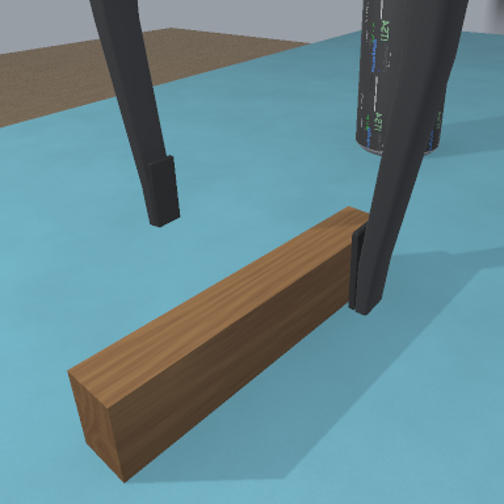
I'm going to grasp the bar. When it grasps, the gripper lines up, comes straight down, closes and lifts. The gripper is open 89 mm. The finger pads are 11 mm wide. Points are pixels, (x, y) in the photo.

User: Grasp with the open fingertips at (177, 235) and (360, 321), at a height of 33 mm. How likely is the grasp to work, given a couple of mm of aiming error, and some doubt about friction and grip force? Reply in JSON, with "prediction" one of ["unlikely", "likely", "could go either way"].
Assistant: {"prediction": "unlikely"}
